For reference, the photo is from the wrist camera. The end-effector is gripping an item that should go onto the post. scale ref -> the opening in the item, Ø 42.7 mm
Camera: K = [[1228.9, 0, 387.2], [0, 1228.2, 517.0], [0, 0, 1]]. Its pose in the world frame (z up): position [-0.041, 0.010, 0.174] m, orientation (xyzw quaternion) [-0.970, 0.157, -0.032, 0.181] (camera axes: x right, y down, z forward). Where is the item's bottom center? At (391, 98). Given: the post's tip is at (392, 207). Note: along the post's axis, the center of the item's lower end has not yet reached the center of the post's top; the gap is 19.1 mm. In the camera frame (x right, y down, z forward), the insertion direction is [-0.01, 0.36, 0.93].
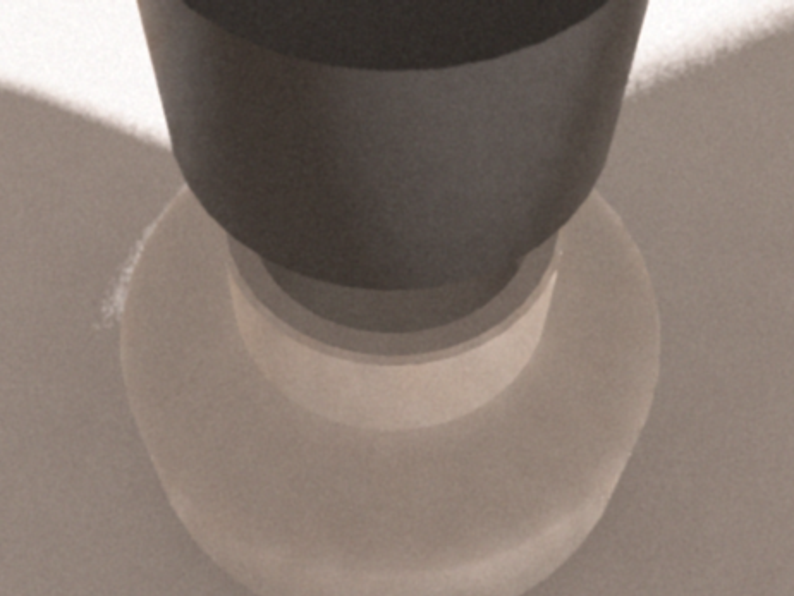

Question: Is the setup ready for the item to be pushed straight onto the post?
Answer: Yes. It's lined up and straight, so guide it straight on.
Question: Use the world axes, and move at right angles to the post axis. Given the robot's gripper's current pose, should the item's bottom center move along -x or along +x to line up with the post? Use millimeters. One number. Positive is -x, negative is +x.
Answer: -0.3
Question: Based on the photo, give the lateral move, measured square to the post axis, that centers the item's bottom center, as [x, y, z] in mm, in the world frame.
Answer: [0.3, -0.1, 0.0]
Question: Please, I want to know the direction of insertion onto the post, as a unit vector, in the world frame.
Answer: [0.00, 0.00, -1.00]
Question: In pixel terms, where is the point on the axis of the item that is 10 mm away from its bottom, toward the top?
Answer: (391, 28)
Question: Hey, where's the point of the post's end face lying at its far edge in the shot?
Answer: (393, 73)
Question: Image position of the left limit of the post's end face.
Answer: (224, 205)
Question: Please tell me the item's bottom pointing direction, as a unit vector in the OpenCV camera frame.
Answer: [-0.01, 0.36, 0.93]
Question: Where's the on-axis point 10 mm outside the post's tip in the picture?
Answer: (392, 154)
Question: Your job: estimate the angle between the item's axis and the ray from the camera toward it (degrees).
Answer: 40°
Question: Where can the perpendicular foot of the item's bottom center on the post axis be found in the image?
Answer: (393, 98)
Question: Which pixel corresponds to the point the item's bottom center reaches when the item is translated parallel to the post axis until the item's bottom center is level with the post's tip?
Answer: (389, 207)
